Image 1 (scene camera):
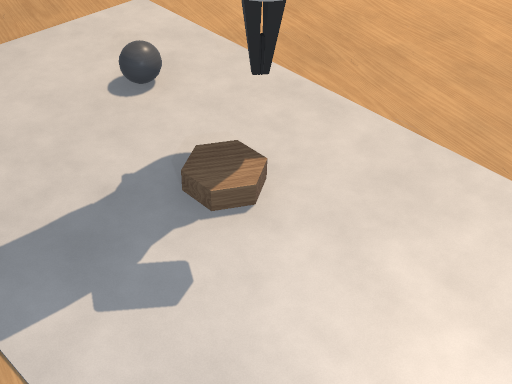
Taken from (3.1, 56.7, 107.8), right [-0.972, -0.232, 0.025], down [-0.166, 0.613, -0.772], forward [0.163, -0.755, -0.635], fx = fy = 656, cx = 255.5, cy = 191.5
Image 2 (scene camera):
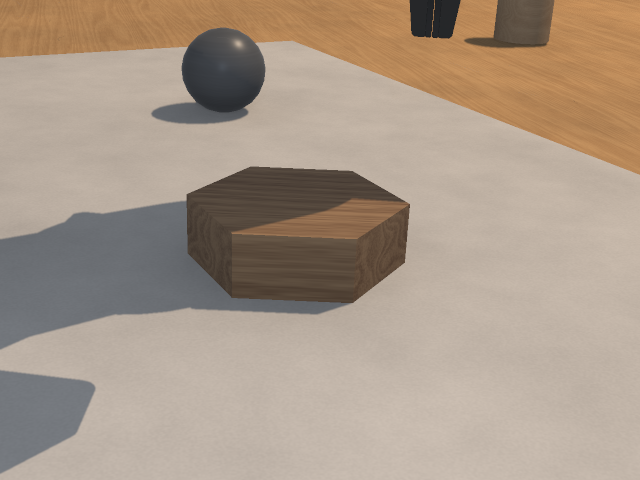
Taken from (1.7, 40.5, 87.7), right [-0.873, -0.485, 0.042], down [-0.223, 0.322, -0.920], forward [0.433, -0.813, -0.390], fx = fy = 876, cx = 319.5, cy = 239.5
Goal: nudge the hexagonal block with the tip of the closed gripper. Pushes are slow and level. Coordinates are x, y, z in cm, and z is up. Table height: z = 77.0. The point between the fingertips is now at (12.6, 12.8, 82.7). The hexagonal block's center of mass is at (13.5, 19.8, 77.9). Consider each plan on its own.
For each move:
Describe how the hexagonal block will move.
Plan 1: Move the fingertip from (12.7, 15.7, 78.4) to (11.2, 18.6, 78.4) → It slides, and turns clockwise by about 20° (seen from above).
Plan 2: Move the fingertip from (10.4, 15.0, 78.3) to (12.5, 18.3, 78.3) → It slides along with almost no turn.
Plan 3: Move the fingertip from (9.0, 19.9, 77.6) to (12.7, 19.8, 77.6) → It slides along with almost no turn.
